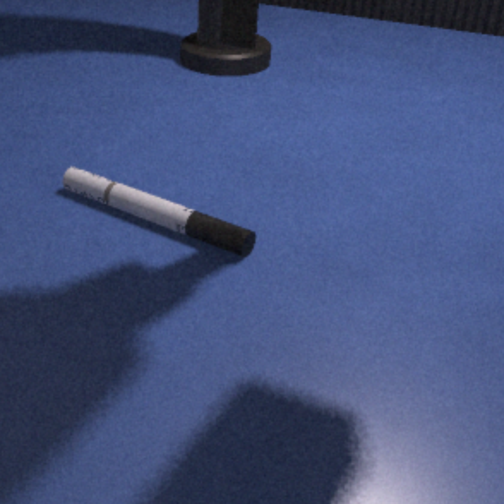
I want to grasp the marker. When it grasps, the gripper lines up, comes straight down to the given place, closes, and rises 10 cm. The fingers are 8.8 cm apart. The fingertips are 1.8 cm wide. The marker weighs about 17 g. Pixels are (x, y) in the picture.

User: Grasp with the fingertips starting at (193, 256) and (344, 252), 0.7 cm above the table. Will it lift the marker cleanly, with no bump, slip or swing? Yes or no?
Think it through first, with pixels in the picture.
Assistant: Way in: clear.
The fingers overlap it by 0.8 cm from their tips.
They only catch its edge, so the first finger pushes it aside.
Answer: No
